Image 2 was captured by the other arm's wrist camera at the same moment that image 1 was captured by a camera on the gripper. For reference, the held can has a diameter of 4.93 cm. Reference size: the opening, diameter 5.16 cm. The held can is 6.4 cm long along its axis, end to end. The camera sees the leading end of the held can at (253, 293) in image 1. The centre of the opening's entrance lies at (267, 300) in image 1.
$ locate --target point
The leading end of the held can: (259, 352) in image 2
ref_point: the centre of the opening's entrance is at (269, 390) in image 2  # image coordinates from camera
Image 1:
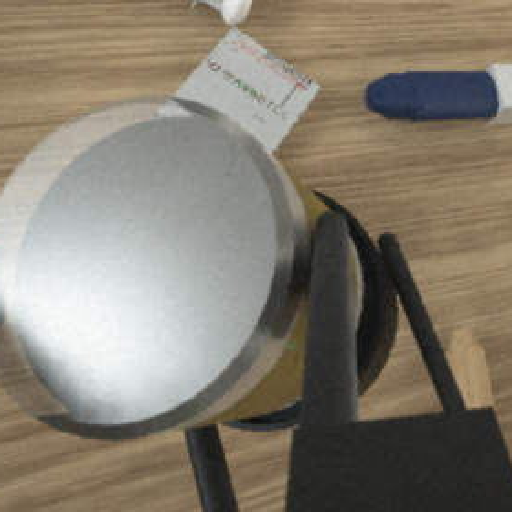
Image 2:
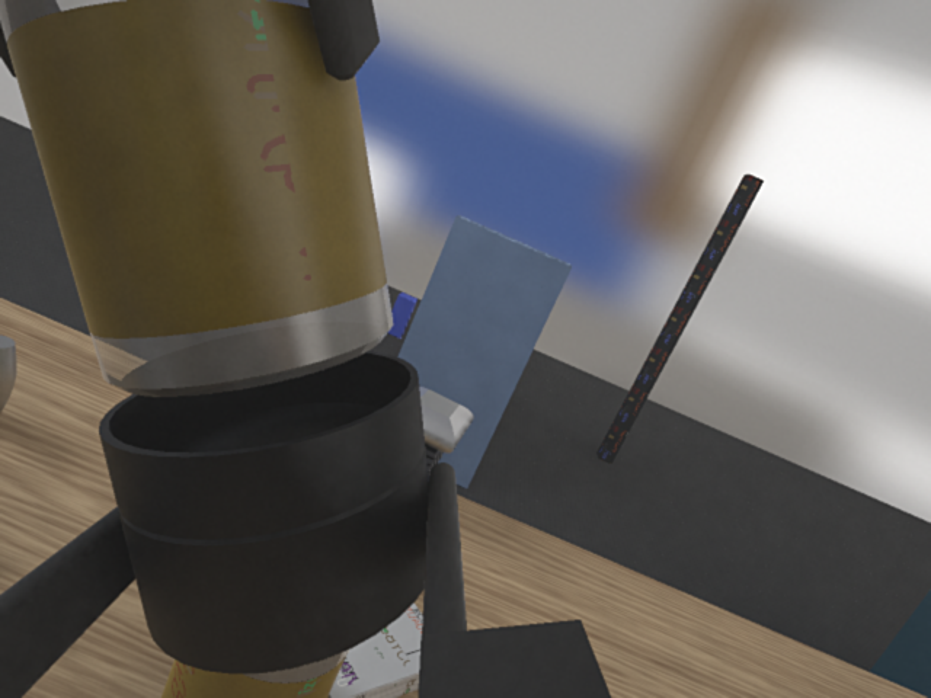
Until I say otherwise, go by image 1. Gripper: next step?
Swing the held can's tail end 3° right, pivoting on its leading end. Shift the held can 1.4 mm right and 0.9 mm toward the bottom of the picture. Then slide it straight in.
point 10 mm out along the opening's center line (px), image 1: (256, 296)
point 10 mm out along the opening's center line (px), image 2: (260, 337)
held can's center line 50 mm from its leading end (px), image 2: (194, 53)
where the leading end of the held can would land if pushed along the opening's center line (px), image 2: (265, 388)
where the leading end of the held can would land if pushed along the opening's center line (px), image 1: (261, 296)
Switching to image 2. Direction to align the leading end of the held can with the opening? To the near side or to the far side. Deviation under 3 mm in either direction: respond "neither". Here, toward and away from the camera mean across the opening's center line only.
neither
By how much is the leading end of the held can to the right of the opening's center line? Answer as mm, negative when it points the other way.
-0.5
